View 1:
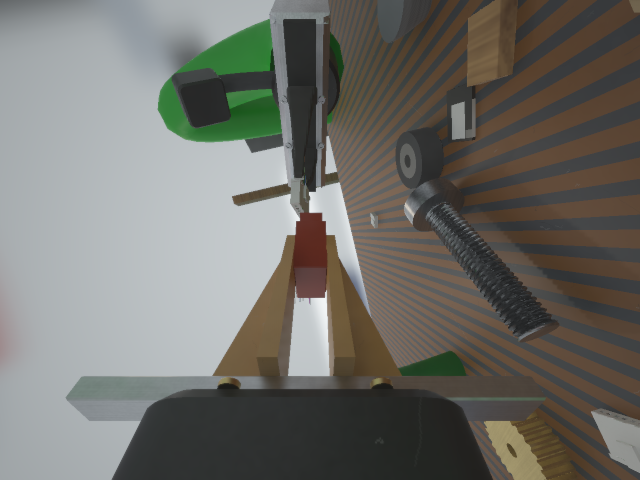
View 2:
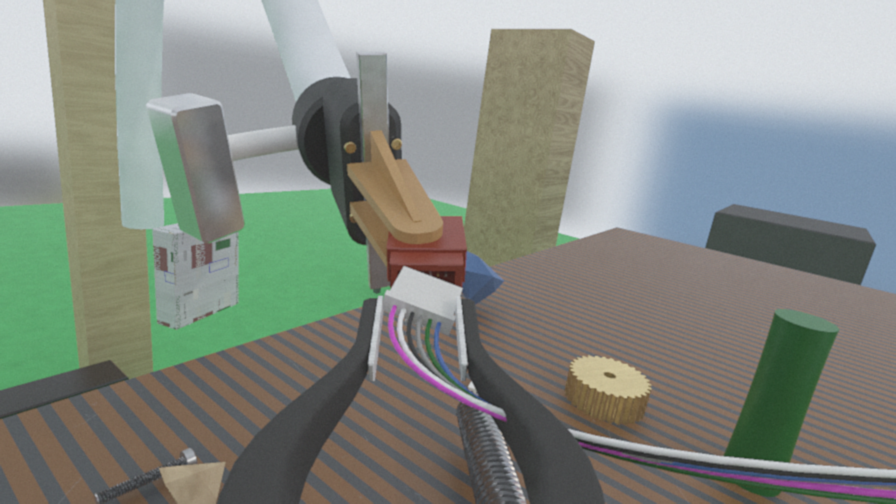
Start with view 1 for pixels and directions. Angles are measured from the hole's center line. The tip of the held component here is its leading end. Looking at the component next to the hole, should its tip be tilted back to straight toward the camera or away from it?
Its tip should be tilted back toward the camera.

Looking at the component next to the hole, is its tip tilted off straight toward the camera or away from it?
Its tip is tilted off away from the camera.

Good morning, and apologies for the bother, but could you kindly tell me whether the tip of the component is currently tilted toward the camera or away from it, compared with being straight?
Away

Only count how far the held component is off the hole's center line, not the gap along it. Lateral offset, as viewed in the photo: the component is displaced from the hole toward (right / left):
Left

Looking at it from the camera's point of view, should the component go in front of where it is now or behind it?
front

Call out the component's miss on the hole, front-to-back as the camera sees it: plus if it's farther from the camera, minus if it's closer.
+1.6 mm
